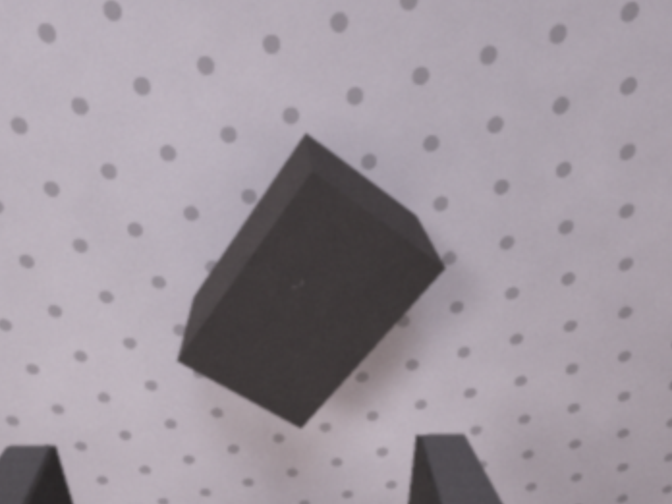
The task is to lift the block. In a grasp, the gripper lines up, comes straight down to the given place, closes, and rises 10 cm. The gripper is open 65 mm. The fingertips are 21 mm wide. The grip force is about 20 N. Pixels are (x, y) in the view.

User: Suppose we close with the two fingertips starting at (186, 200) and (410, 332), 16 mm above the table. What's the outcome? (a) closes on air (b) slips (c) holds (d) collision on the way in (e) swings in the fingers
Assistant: c
